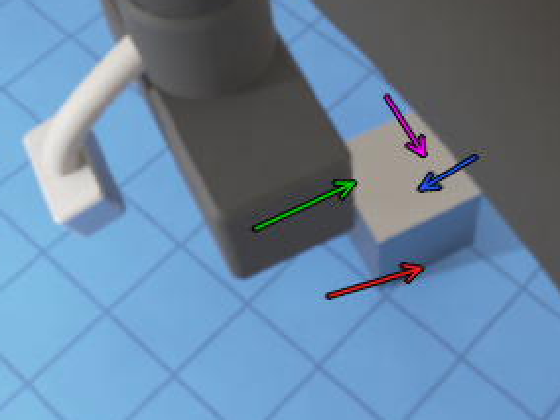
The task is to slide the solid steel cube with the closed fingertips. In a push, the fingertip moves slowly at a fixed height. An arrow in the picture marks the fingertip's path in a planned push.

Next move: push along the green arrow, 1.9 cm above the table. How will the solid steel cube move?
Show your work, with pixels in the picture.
The push goes from [255, 228] to [353, 183].
In the picture, it goes mostly right.
The center of mass is at [401, 199]. Projected to the push's height, it's at [401, 209].
The push's line passes above the center of mass.
Pushing right, above the center of mass, turns it clockwise.
Answer: It slides, and turns clockwise by about 10° (seen from above).
